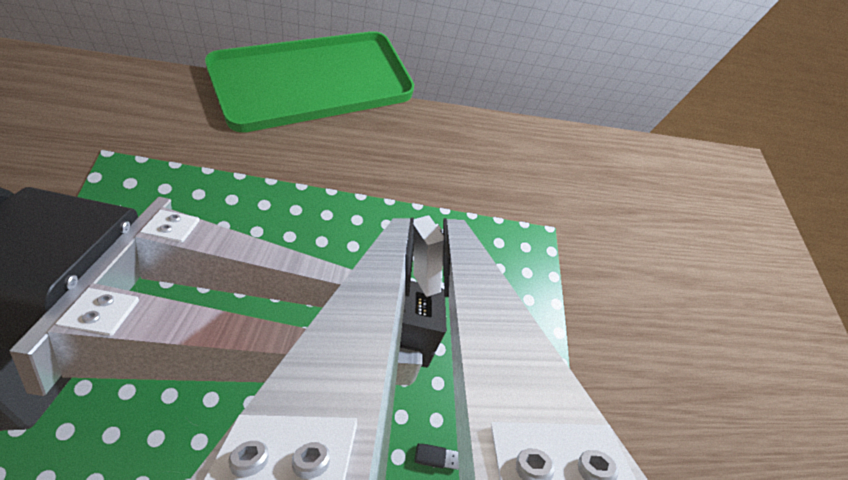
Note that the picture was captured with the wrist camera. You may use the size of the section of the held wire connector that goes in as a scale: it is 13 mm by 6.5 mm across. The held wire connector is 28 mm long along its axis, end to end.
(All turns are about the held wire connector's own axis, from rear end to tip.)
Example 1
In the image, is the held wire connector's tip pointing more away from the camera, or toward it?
Away
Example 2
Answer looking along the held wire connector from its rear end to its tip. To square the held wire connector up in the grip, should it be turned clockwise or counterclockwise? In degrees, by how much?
Clockwise, 25°
